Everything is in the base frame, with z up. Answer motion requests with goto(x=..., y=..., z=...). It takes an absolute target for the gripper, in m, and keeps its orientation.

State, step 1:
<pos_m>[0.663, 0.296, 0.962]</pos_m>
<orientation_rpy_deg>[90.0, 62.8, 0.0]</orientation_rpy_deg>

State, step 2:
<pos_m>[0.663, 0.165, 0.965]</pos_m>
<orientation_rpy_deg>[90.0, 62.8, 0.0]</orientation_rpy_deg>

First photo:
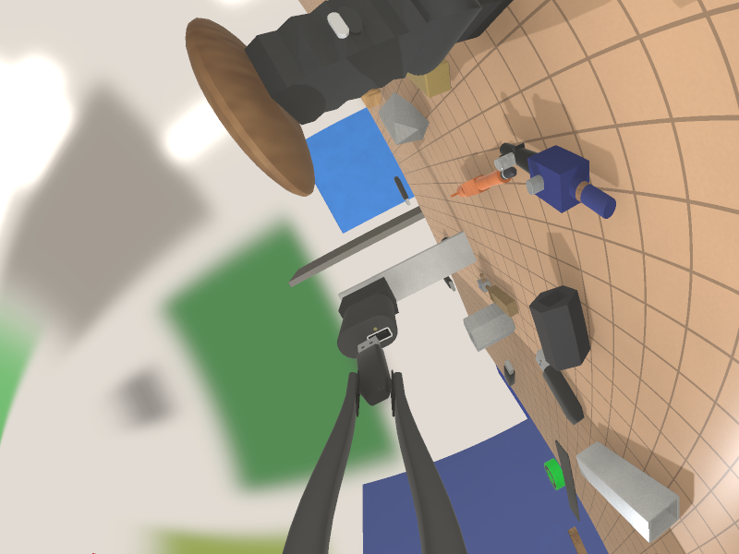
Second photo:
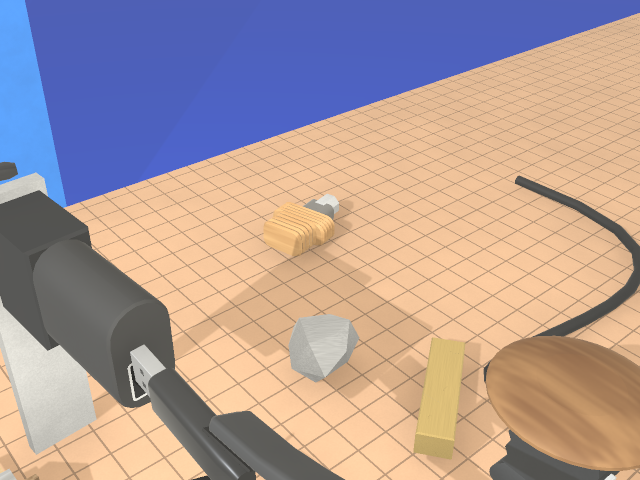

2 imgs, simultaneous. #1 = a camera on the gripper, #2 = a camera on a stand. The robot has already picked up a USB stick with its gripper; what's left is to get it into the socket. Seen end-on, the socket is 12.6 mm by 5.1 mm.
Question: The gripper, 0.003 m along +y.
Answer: goto(x=0.663, y=0.168, z=0.965)
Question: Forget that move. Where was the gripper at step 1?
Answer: [0.663, 0.296, 0.962]
